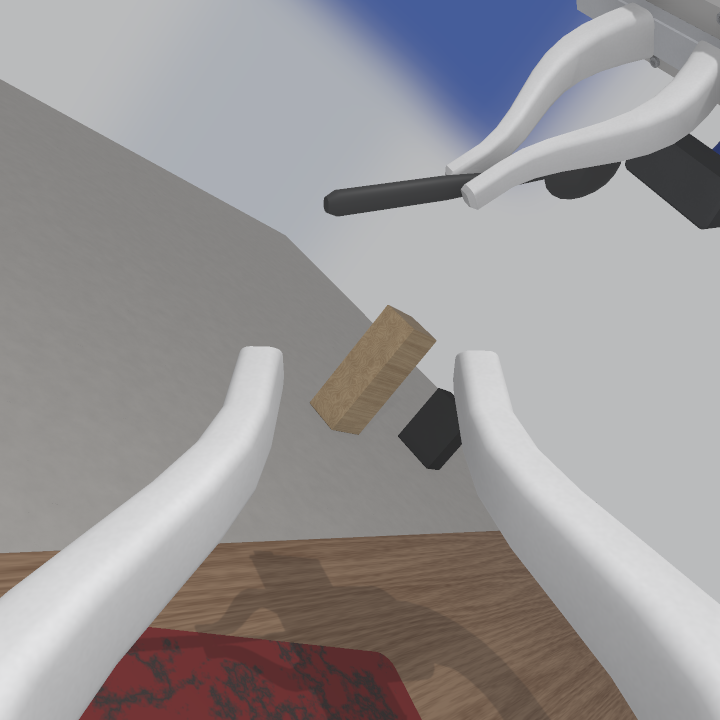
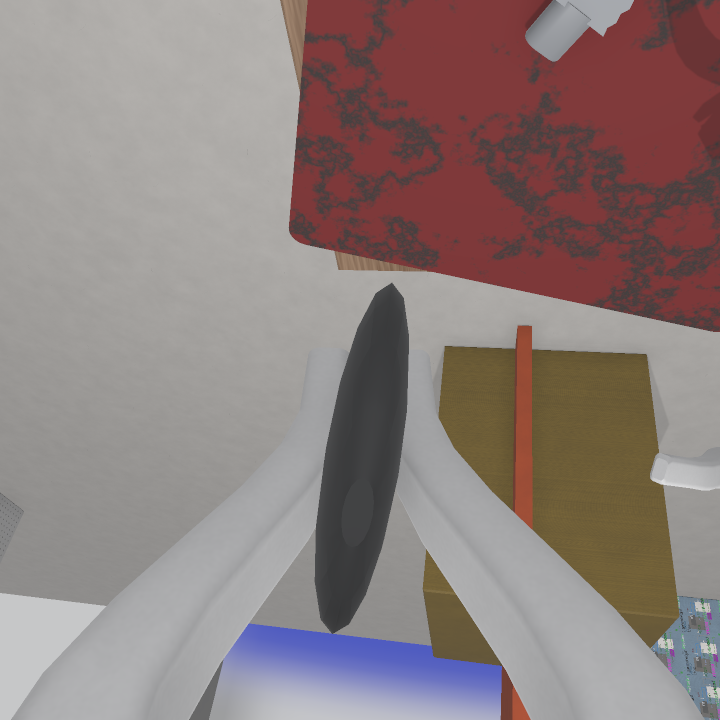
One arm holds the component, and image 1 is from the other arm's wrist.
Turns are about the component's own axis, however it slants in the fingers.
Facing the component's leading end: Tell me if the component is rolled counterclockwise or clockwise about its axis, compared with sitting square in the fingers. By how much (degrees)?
counterclockwise, 9 deg
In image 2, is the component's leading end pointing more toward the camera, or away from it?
away
